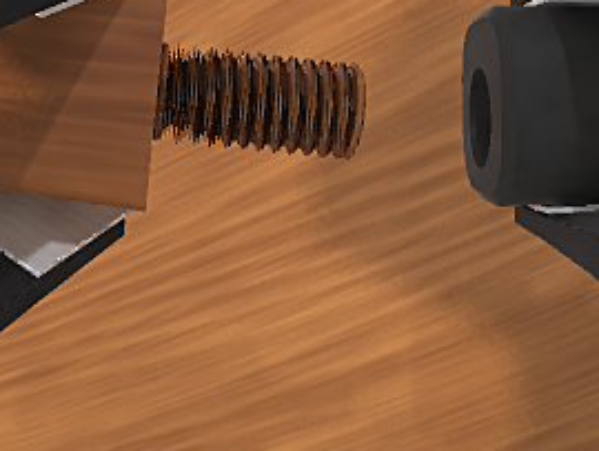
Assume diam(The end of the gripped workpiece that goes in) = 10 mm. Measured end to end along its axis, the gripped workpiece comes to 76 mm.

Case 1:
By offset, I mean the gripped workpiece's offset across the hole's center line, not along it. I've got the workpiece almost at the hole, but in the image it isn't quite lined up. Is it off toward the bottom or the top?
top

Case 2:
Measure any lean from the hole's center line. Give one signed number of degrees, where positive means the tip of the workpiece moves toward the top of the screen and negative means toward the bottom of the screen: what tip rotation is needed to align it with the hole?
7

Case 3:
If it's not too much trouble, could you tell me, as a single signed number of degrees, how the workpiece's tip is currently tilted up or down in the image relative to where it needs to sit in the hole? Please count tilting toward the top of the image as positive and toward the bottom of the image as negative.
-7°

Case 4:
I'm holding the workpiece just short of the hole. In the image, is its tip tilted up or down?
Down

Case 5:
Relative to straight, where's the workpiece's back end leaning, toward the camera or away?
It's leaning toward the camera.

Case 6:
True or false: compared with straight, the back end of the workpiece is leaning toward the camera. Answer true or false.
true

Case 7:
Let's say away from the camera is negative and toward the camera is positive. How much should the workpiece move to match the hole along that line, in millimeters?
-4.6 mm

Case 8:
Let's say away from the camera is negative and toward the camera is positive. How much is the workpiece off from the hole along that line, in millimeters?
+4.6 mm
